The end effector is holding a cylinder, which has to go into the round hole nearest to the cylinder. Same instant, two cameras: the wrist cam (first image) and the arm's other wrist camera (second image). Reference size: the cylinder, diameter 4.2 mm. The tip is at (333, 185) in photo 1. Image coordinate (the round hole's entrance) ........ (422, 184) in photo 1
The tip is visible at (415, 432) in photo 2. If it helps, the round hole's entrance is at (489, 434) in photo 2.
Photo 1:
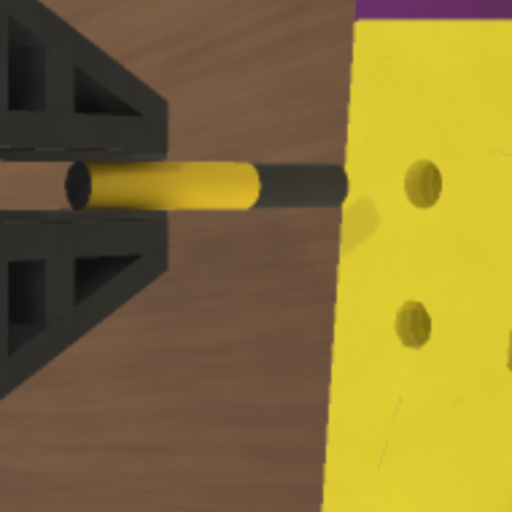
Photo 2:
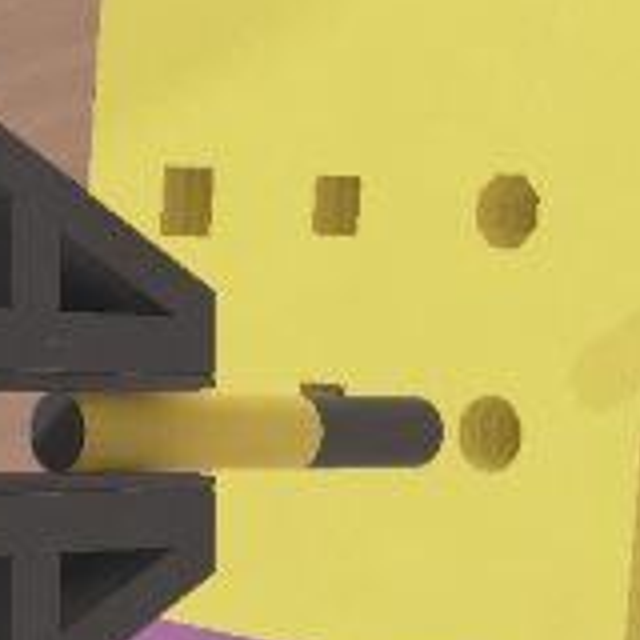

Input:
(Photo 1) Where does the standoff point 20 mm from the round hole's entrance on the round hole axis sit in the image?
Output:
(263, 184)
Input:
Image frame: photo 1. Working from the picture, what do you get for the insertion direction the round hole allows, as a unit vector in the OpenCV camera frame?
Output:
[0.86, 0.00, 0.51]
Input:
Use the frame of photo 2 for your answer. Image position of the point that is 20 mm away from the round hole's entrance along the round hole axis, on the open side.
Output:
(272, 434)
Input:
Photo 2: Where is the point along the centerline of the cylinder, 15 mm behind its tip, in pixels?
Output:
(241, 432)
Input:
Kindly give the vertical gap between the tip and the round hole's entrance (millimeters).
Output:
9.7
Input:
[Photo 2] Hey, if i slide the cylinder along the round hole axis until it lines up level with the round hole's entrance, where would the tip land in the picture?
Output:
(515, 432)
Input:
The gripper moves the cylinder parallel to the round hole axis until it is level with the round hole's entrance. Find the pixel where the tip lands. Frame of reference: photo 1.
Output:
(407, 185)
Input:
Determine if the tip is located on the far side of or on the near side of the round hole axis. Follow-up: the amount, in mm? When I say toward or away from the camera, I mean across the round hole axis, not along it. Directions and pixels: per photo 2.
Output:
2.0 mm to the near side
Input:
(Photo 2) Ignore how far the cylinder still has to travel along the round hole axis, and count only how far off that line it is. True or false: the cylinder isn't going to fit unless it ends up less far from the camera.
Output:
False
